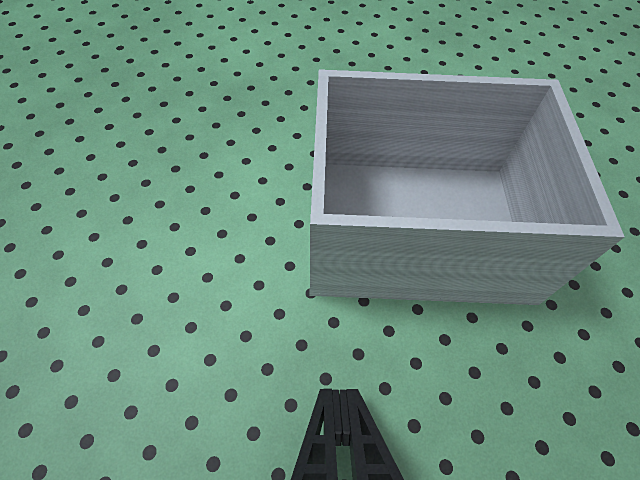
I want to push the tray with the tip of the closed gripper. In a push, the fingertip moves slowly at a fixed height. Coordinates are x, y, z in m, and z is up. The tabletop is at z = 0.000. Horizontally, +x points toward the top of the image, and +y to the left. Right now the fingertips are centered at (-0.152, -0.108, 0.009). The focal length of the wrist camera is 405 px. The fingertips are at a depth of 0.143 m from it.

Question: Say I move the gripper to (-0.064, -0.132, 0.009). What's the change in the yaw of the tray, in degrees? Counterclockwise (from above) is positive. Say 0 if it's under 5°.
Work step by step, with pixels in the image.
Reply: The push goes from (338, 395) to (386, 196).
In the image, it goes mostly up.
The center of mass is at (428, 197). Projected to the push's height, it's at (420, 216).
The push's line passes left of the center of mass.
Pushing up, left of the center of mass, turns it clockwise.
Answer: -21

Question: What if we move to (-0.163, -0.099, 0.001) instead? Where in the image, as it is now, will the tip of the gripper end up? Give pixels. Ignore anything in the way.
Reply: (313, 431)

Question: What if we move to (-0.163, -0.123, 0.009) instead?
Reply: (383, 431)
